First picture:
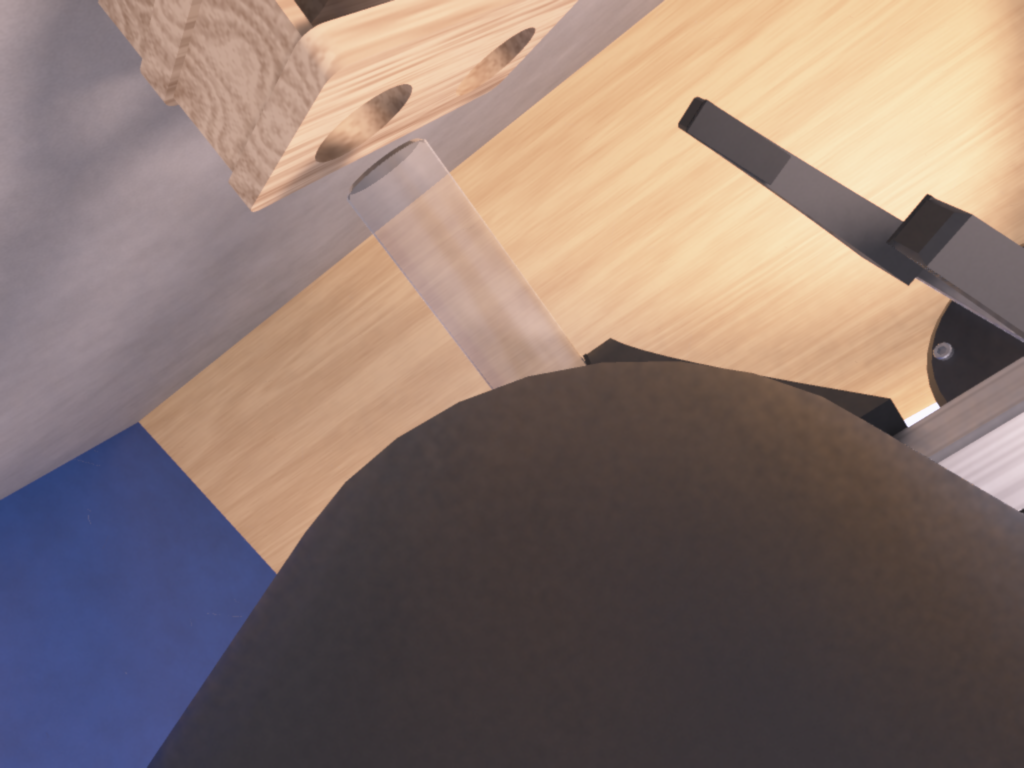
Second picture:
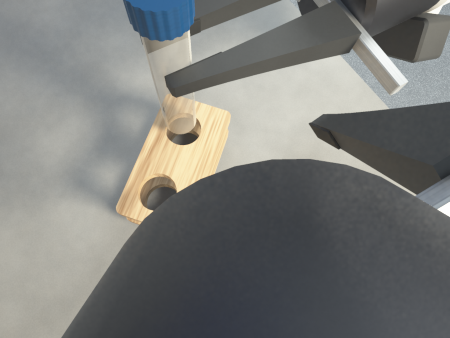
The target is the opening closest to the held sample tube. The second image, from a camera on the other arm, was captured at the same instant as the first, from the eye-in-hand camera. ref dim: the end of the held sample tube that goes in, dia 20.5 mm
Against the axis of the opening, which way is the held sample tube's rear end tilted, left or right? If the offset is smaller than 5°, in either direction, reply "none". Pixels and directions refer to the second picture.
none
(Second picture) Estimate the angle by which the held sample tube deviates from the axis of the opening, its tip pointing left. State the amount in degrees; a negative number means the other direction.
0
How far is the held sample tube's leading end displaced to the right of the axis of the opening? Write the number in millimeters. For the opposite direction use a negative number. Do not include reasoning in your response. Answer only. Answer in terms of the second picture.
-0.8
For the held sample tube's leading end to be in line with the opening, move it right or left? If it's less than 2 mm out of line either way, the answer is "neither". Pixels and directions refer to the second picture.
neither
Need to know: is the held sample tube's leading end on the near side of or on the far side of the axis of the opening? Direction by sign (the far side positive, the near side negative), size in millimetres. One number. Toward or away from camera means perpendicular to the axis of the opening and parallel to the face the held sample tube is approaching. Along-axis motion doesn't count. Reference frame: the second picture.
1.8
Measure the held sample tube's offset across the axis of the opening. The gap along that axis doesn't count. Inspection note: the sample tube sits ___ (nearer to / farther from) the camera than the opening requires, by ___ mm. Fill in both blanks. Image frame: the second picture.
Farther from, 1.8 mm
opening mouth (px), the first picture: [364, 124]
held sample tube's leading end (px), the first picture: [383, 167]
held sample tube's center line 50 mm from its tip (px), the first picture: [525, 358]
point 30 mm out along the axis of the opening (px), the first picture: [453, 246]
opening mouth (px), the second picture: [183, 128]
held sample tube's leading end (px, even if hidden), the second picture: [180, 120]
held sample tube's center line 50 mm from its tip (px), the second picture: [172, 74]
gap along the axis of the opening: 8.7 mm
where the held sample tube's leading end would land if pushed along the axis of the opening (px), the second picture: [181, 126]
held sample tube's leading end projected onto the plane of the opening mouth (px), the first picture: [357, 130]
